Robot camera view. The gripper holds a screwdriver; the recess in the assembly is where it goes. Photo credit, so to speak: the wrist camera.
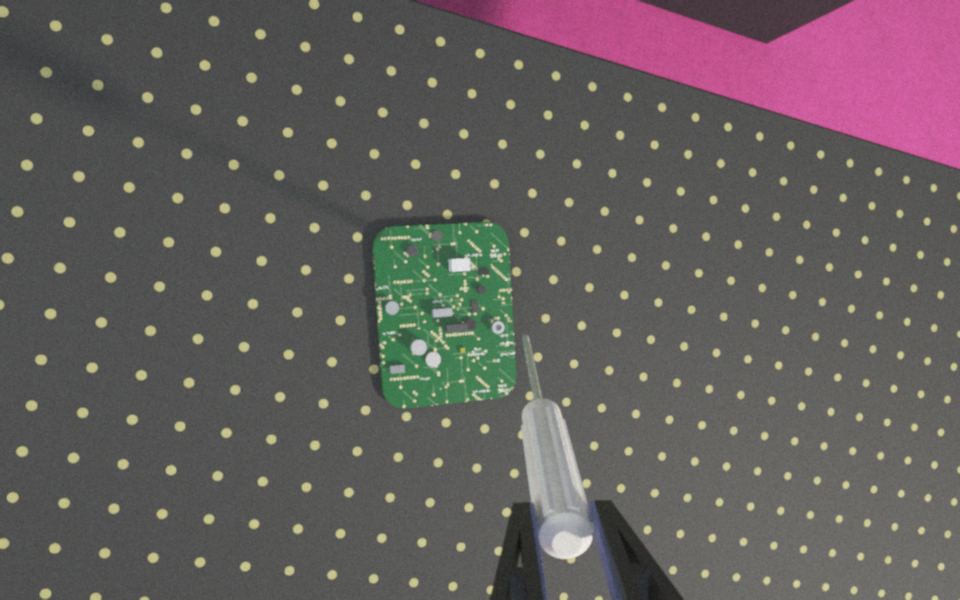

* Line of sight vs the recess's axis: 16°
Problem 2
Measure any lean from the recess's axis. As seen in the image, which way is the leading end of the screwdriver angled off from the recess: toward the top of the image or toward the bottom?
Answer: top
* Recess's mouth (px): [498, 327]
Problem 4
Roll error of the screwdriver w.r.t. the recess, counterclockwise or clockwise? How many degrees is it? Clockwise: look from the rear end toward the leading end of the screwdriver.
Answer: Hard to tell from this view: somewhere between 33° clockwise and 8° counterclockwise. I'd look again from closer, or from another side.
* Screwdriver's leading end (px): [525, 337]
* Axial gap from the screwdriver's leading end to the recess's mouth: 45 mm
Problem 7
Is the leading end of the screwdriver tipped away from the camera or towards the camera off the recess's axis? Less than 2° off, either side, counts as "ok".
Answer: Away
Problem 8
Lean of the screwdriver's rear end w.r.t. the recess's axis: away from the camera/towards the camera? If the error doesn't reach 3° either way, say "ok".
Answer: Towards
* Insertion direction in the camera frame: [-0.24, -0.04, 0.97]
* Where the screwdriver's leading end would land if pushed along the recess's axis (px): [498, 328]
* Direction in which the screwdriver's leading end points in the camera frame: [-0.01, -0.29, 0.96]
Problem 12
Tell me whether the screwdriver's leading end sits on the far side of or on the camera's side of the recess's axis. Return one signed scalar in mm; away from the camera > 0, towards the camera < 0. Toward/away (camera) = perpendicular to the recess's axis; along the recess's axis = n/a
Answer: 0
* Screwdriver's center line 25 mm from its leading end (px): [529, 357]
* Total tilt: 20°
